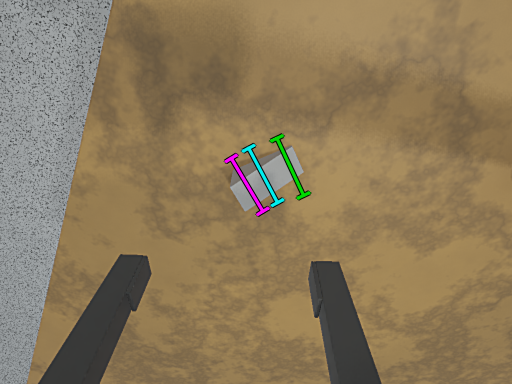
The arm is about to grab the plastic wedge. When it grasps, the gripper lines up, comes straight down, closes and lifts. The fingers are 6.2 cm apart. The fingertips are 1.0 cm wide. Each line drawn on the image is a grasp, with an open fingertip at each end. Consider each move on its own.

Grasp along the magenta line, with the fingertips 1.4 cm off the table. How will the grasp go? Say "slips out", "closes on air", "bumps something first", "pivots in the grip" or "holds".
holds

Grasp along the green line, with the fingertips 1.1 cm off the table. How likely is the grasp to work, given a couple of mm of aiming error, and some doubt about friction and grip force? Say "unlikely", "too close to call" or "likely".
unlikely
